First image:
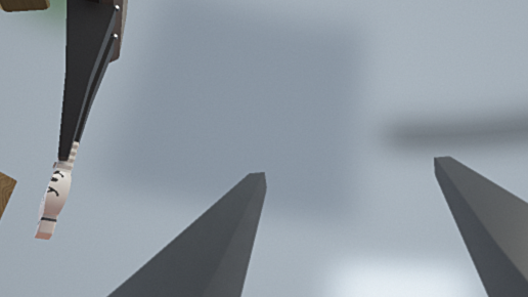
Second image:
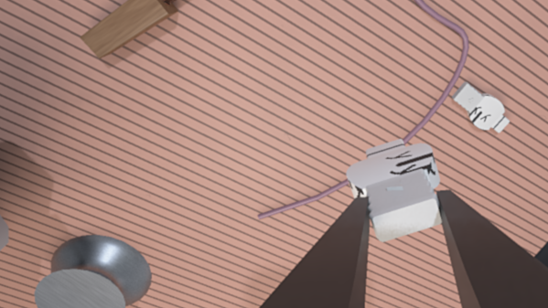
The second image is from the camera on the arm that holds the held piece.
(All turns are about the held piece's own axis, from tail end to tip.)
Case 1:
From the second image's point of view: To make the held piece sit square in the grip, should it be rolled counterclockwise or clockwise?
Clockwise

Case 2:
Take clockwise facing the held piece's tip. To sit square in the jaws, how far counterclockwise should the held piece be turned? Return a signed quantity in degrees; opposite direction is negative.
11.1
